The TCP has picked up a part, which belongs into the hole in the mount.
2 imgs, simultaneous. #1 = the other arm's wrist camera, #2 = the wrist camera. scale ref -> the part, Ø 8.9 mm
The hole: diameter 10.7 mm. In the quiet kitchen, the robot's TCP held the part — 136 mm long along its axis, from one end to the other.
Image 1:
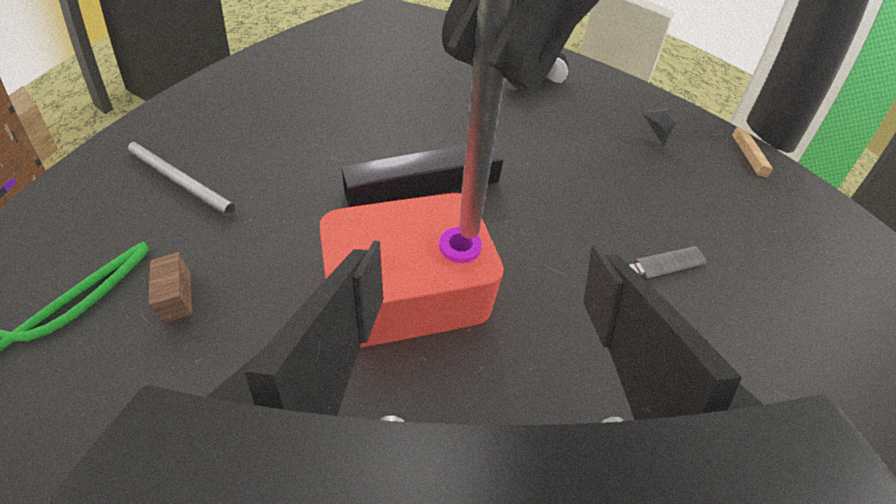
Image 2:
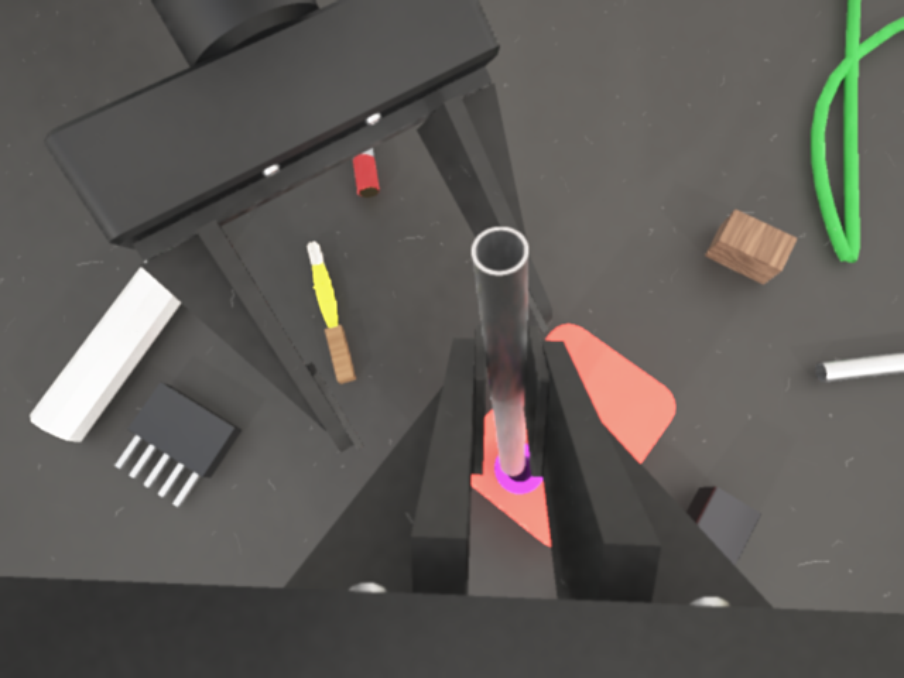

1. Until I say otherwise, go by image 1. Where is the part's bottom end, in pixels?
(469, 229)

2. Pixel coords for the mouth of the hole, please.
(460, 242)

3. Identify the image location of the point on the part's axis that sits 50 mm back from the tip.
(479, 146)

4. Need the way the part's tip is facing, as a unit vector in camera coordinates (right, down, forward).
[-0.03, 0.49, 0.87]

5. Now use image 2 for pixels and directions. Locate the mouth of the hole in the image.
(519, 468)

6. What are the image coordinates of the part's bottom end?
(512, 463)

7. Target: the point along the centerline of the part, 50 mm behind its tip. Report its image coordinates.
(509, 420)

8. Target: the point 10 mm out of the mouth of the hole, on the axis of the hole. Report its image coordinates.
(521, 466)

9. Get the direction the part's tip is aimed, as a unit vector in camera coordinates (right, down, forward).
[0.10, 0.43, 0.90]

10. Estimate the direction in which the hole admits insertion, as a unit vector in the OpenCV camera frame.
[0.04, 0.26, 0.96]

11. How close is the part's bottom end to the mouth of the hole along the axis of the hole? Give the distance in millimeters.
11.7 mm

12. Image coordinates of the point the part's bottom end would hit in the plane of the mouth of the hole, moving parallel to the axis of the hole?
(510, 465)

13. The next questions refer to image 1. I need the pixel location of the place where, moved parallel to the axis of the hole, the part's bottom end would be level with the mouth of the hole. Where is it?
(465, 247)

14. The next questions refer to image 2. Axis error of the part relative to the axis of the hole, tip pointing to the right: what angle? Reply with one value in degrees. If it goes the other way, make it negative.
4

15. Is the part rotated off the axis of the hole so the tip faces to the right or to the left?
right

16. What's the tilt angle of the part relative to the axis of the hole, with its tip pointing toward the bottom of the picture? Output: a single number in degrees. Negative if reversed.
10

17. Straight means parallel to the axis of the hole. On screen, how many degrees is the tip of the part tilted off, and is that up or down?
10°, down

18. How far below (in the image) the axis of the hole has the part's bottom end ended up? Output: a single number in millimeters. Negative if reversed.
-1.0

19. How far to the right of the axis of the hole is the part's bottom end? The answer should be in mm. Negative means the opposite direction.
-3.5

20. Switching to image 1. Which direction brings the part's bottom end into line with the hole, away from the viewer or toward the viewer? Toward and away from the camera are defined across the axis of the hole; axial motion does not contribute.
away

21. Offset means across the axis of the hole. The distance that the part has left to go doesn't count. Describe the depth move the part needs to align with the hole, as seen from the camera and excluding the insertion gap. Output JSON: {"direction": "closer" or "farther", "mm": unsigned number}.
{"direction": "farther", "mm": 2.5}
